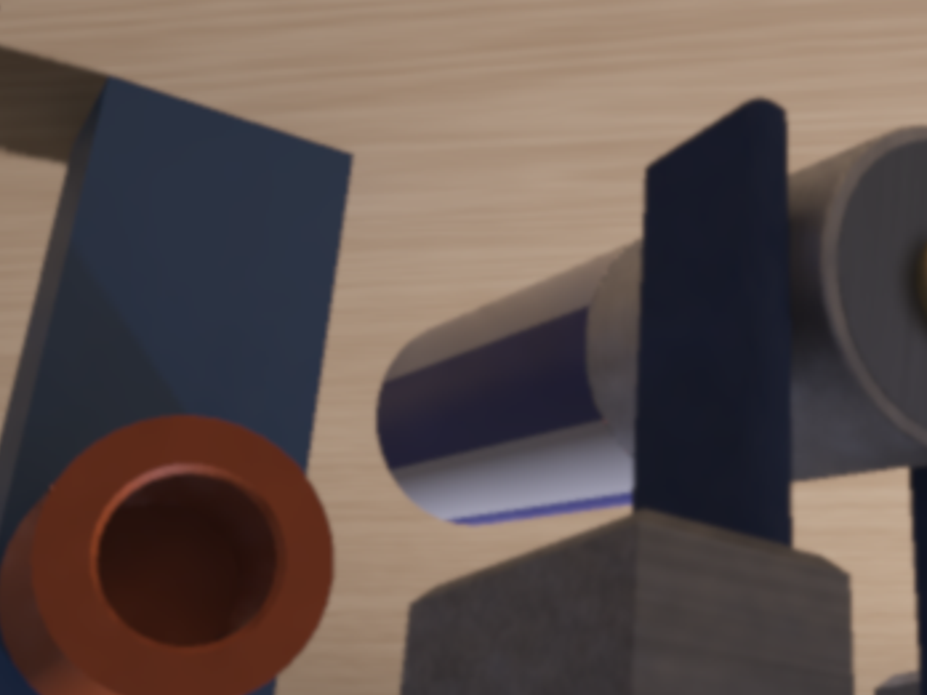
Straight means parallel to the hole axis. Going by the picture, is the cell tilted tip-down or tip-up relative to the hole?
tip-up

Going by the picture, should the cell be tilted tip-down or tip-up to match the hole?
tip-down

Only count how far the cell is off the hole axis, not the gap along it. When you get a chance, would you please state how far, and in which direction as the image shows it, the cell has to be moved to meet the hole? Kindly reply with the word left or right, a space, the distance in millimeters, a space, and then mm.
left 9.6 mm

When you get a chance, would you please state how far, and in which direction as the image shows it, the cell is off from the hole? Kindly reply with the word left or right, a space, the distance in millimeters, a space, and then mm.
right 9.6 mm
